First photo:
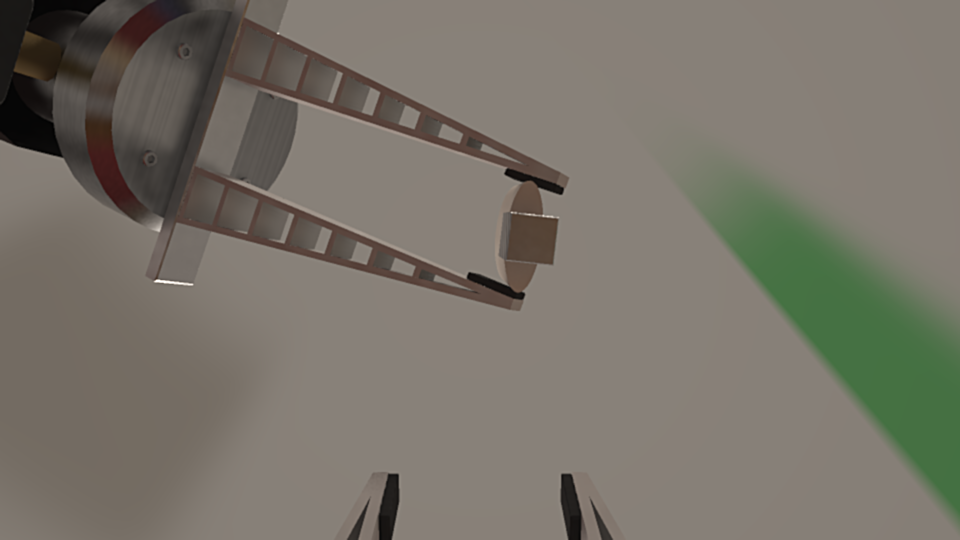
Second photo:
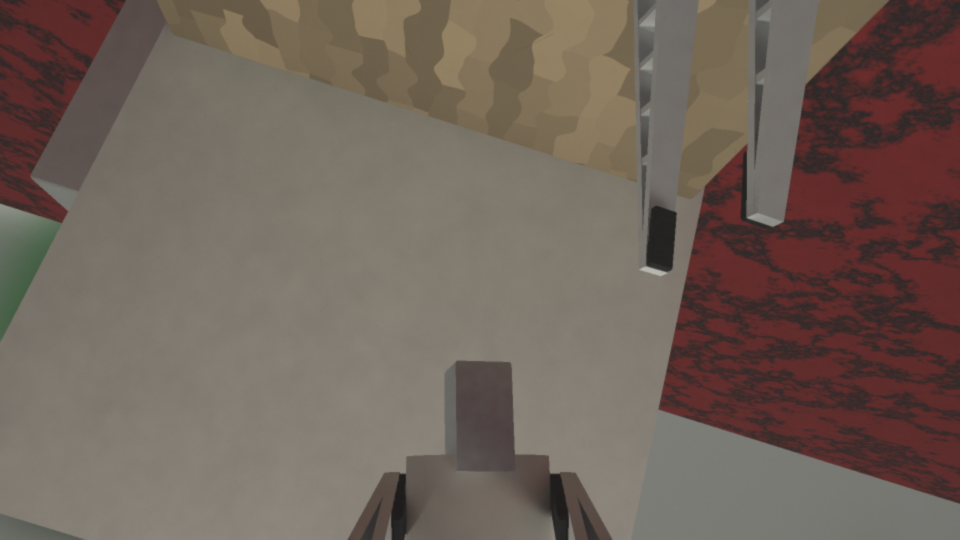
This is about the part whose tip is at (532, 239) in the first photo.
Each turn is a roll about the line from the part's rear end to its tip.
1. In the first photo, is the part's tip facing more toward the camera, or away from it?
toward
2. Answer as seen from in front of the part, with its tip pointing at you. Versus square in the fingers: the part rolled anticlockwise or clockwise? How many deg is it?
14° anticlockwise
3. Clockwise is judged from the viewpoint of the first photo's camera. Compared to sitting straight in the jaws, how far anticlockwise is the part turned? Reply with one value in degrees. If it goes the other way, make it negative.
14
